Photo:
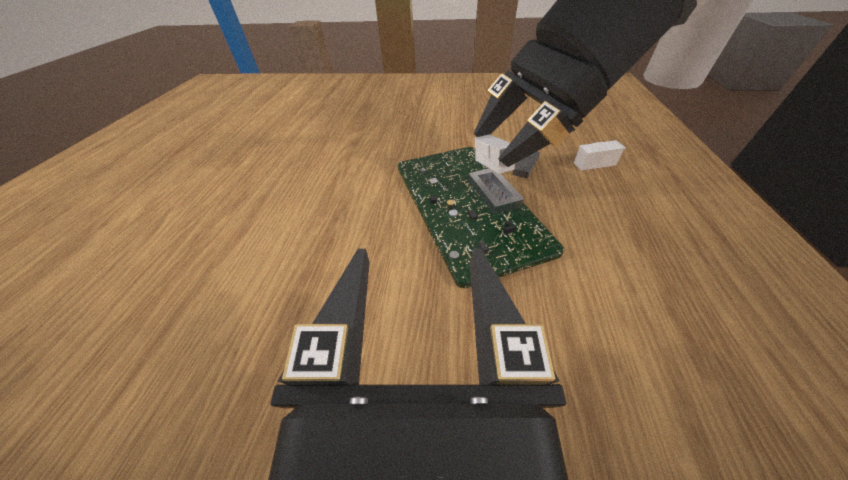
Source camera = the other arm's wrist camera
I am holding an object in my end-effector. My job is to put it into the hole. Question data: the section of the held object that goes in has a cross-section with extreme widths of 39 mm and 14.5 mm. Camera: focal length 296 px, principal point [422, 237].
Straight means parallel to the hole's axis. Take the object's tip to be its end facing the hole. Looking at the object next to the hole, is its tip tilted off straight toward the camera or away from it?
Its tip is tilted off toward the camera.
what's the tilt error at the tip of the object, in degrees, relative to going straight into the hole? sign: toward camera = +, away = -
+11°
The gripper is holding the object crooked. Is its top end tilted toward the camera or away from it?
away
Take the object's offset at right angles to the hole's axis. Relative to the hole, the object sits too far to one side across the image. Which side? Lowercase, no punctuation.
left
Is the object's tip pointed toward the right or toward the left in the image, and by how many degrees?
Toward the right, 8°
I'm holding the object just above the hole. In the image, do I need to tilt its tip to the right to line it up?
No
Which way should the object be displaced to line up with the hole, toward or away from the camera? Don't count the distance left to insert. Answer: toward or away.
toward
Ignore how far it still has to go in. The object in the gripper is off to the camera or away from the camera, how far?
Away from the camera, 6.5 mm.
